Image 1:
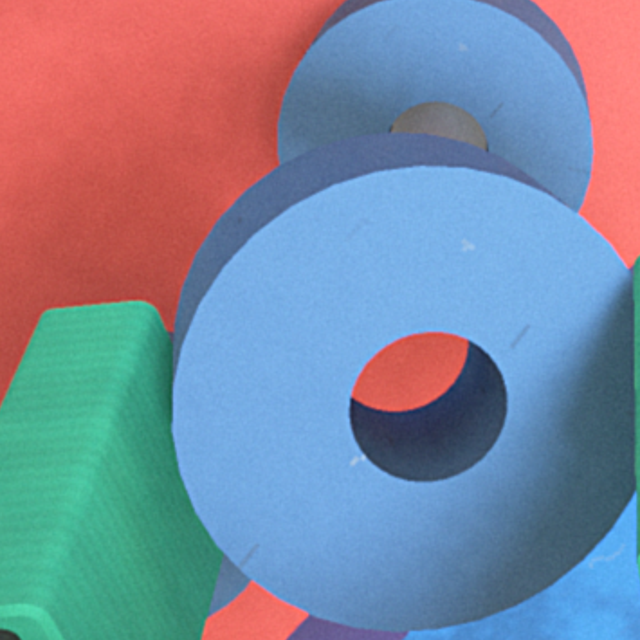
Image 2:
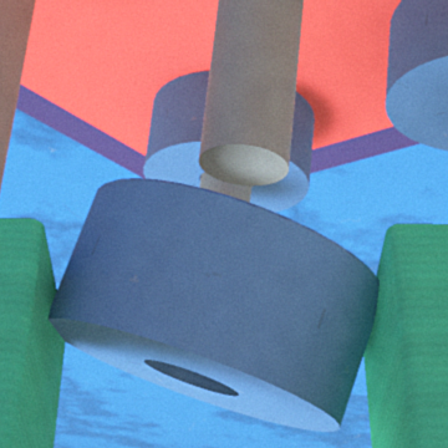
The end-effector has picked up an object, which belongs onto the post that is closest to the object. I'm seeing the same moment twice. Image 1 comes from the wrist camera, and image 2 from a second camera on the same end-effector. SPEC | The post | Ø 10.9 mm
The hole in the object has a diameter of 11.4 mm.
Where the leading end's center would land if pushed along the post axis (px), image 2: (248, 160)
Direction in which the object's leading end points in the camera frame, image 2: [0.33, -0.92, 0.21]
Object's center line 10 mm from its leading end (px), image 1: (416, 381)
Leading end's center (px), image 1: (398, 344)
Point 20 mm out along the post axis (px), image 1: (392, 374)
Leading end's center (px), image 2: (239, 247)
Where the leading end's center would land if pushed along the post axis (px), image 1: (409, 292)
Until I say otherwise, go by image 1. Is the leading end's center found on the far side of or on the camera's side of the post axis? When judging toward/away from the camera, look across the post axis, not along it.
Far side
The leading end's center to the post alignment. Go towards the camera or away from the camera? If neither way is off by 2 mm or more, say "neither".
neither
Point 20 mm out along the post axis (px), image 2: (226, 323)
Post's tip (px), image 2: (243, 165)
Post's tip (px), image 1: (411, 277)
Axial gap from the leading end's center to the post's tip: 11.2 mm
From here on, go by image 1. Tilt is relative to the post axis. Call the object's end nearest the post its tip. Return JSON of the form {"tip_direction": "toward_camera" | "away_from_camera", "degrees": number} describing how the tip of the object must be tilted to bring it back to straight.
{"tip_direction": "toward_camera", "degrees": 10}
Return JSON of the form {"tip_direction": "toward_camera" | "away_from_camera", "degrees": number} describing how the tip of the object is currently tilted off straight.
{"tip_direction": "away_from_camera", "degrees": 10}
